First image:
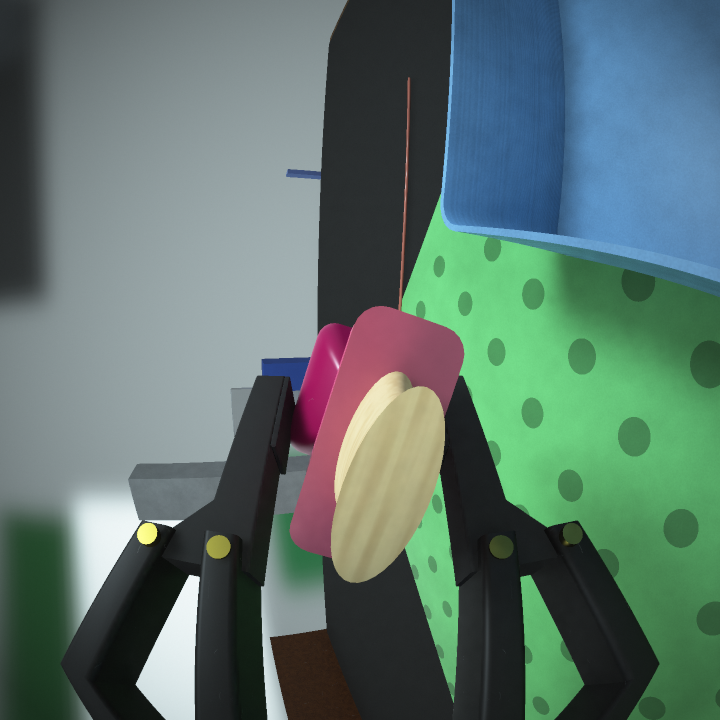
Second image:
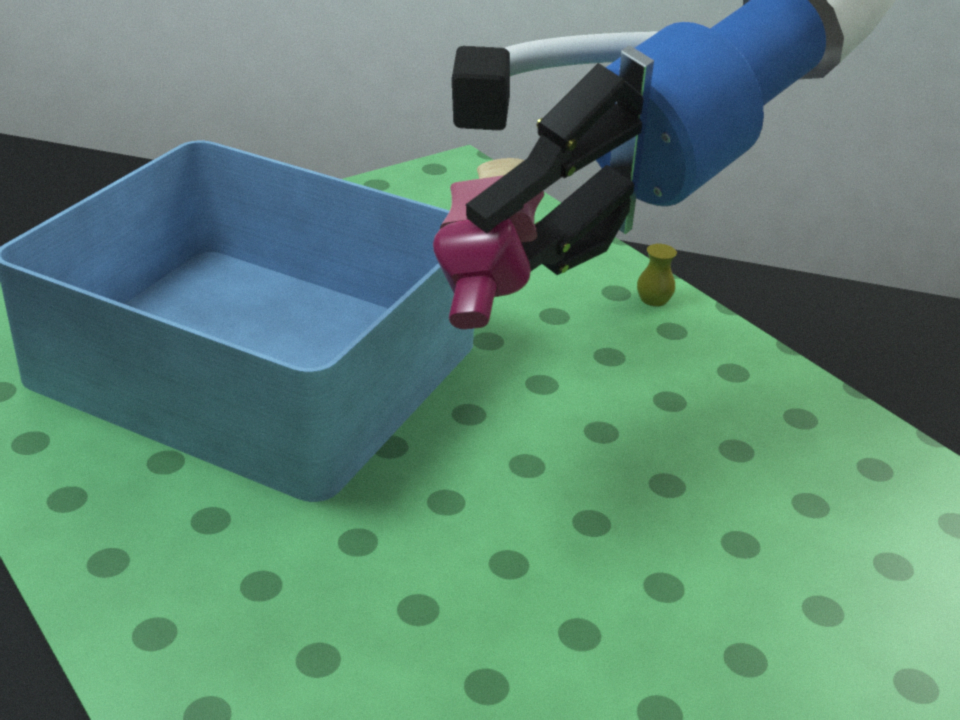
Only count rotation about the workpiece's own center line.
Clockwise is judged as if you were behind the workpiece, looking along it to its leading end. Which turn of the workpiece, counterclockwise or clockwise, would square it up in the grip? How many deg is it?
counterclockwise, 18.2°

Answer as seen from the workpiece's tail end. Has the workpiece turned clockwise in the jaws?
yes

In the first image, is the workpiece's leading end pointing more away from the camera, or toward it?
away

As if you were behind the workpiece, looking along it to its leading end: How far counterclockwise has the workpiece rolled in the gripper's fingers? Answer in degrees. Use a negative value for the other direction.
-18.2

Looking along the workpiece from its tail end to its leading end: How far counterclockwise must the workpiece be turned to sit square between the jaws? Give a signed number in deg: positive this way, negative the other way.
+18.2
